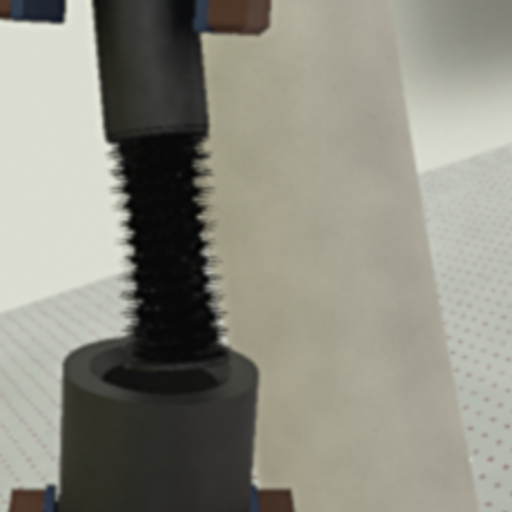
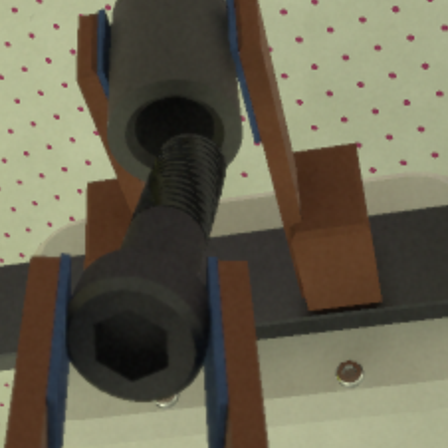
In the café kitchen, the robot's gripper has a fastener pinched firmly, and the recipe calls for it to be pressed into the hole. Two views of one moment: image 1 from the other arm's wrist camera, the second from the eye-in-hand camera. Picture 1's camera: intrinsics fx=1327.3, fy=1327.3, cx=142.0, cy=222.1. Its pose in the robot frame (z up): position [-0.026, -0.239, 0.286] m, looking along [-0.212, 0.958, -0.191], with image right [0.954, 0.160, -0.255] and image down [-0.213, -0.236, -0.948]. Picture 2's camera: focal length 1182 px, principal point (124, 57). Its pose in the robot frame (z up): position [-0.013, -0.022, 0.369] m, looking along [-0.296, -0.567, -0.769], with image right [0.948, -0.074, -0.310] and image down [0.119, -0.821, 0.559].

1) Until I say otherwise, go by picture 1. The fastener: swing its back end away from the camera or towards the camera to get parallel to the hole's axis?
towards

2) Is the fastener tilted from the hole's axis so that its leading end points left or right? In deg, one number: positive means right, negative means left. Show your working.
Leading end at (178, 366)
30 mm back along its center line: (148, 37)
If it were straight, that would be at (195, 34)
The difference has a component of 48.3 px left
At about 11.36 px/mm, that's 48.3 / 11.36 = 4.3 mm
Its back end leans asin(4.3 / 30) = 8° that way, so its leading end points right
So: 8

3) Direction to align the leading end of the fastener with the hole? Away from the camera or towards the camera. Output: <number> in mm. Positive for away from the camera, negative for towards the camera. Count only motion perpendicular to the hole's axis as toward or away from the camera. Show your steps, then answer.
Picture 1: leading end at (178, 366), hole at (160, 367)
Picture 2: leading end at (191, 164), hole at (174, 134)
Let g be the gap along the axis, d the offset away from picture 1's camera, and s the offset to the right in picture 1
s ≈ 1.6 mm
In picture 1 it looks 0.2 mm out along the axis: 0.94 g + 0.35 d = 0.2
In picture 2 it looks 4.1 mm out along the axis: 0.62 g - 0.77 d - 0.11 s = 4.1
Solving: g = 1.8 mm, d = -4.1 mm
So: 4.1
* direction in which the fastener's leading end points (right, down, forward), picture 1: [0.09, 1.00, -0.01]
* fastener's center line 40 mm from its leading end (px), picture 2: (135, 332)
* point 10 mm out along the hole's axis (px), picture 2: (176, 183)
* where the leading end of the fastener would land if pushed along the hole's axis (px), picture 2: (191, 156)
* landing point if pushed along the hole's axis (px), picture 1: (177, 384)
